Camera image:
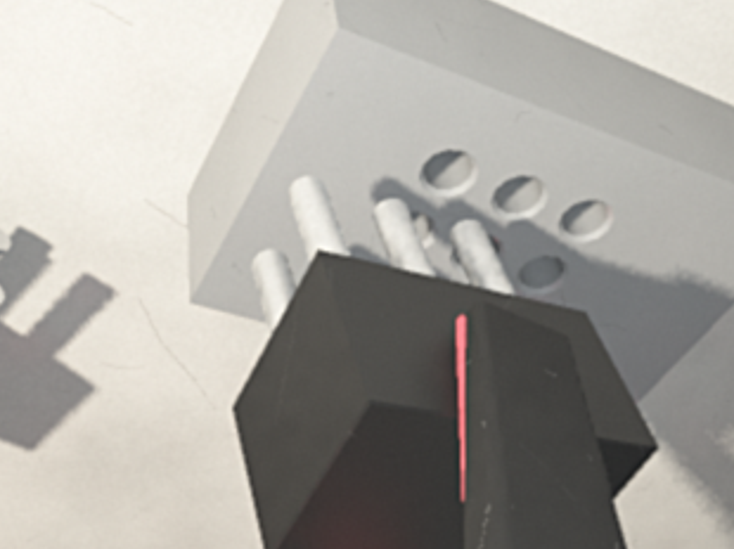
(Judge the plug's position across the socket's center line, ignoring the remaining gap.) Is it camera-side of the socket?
Yes.

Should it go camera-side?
No.

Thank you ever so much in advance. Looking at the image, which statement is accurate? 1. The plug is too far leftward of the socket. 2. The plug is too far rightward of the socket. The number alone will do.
1

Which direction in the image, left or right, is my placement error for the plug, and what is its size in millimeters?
Left, 18.2 mm

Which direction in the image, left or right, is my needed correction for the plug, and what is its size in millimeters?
Right, 18.2 mm

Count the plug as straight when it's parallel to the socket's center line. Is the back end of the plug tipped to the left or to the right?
right

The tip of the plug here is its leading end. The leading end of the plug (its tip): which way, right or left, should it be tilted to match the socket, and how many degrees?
Right, 8°
